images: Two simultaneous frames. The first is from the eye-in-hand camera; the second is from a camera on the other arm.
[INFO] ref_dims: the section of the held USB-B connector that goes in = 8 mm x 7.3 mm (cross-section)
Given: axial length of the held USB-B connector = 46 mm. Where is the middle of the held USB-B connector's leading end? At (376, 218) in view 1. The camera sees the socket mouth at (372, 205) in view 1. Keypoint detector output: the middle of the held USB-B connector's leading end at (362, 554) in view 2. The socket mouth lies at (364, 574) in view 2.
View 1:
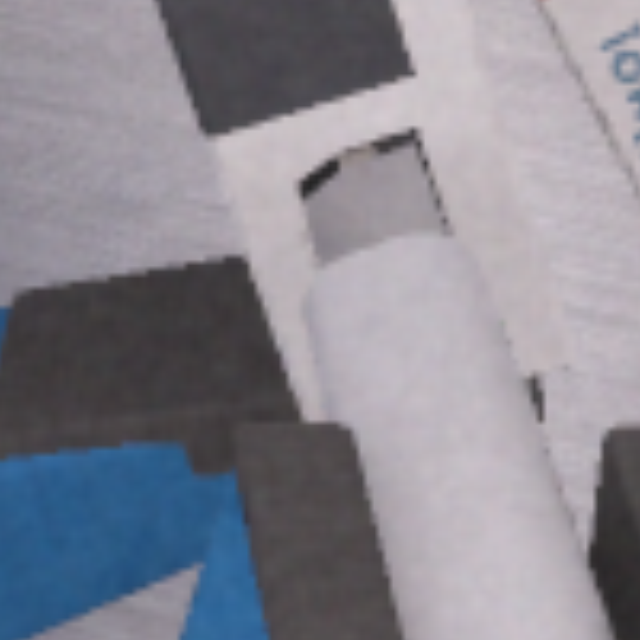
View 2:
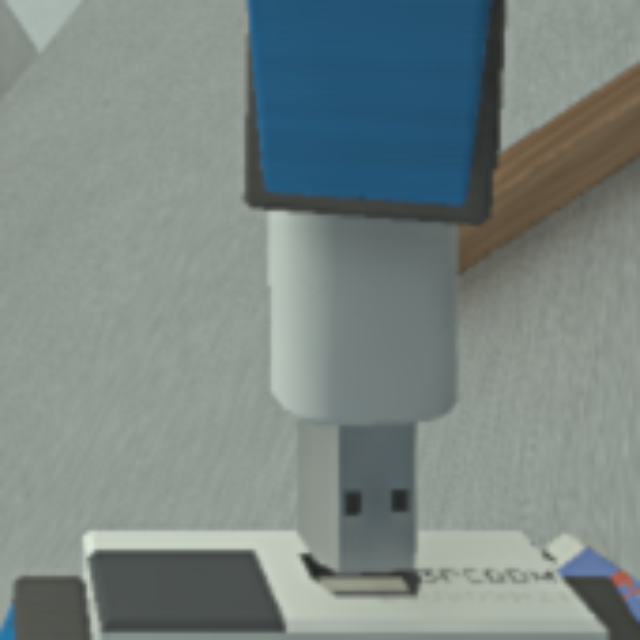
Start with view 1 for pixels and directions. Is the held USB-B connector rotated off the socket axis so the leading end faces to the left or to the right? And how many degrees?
1° right
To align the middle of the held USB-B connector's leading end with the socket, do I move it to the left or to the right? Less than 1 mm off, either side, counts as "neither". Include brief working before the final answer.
Leading end at (376, 218), socket at (372, 205)
Gap along the axis ≈ 1.6 mm
Pushed straight in, it lands at (371, 202)
Its miss has a component of 0.0 px to the left
Scale that way ≈ 17.08 px/mm
Offset = 0.0 / 17.08 = 0.0 mm
=> neither
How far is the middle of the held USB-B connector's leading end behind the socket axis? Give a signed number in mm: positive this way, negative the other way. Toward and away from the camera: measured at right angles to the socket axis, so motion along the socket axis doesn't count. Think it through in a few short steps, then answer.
View 1: leading end at (376, 218), socket at (372, 205)
View 2: leading end at (362, 554), socket at (364, 574)
Let g be the gap along the axis, d the offset away from view 1's camera, and s the offset to the right in view 1
s ≈ 0.0 mm
In view 1 it looks 0.8 mm out along the axis: 0.56 g + 0.83 d = 0.8
In view 2 it looks 1.5 mm out along the axis: 0.92 g + 0.1 d + 0.39 s = 1.5
Solving: g = 1.6 mm, d = -0.1 mm
=> -0.1
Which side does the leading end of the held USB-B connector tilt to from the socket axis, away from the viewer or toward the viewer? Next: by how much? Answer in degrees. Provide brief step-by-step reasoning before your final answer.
If it were straight, the held USB-B connector would be seen about 34° from end-on
It's seen about 32° from end-on
Its back end leans 34 - 32 = 2° toward the viewer, so its leading end points away from the viewer
=> 2° away
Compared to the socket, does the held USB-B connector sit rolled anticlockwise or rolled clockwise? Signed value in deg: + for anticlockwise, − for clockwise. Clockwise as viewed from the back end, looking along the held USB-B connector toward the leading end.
3
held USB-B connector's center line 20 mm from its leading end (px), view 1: (435, 425)
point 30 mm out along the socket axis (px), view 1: (481, 546)
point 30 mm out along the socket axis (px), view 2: (376, 187)
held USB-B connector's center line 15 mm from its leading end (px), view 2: (362, 364)
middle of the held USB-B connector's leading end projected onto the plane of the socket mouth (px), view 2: (361, 574)
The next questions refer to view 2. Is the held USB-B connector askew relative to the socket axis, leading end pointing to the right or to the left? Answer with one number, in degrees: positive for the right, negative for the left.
2
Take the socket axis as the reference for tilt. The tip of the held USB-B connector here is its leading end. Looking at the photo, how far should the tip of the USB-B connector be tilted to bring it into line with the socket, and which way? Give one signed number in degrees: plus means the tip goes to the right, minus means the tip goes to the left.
-2°
